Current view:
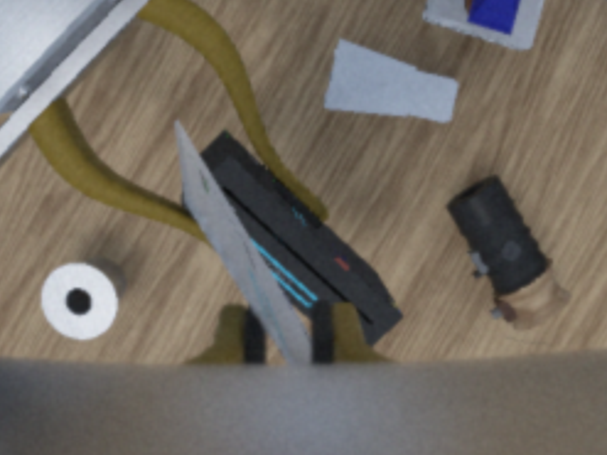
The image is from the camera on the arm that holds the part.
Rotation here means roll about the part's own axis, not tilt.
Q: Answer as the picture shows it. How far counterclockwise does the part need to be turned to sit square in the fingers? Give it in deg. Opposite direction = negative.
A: -29.6
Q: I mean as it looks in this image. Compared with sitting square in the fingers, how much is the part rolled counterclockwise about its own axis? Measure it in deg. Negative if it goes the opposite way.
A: 29.6
